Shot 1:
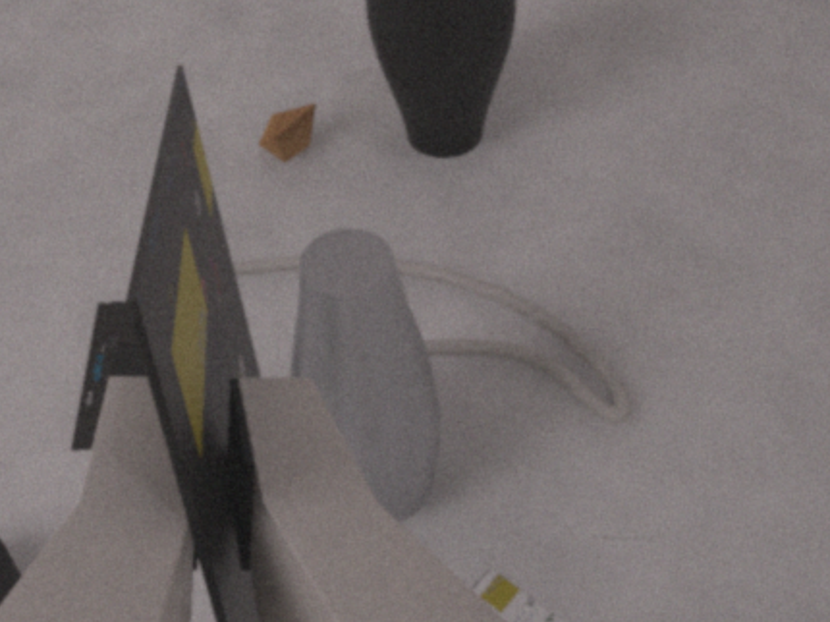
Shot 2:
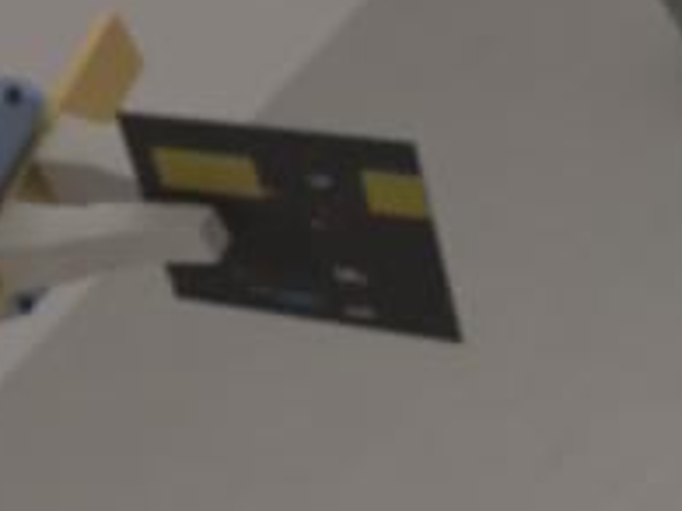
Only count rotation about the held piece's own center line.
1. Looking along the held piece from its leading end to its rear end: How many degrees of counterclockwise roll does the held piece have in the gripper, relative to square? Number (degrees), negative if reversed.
-15.1
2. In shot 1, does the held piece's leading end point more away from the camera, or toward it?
away
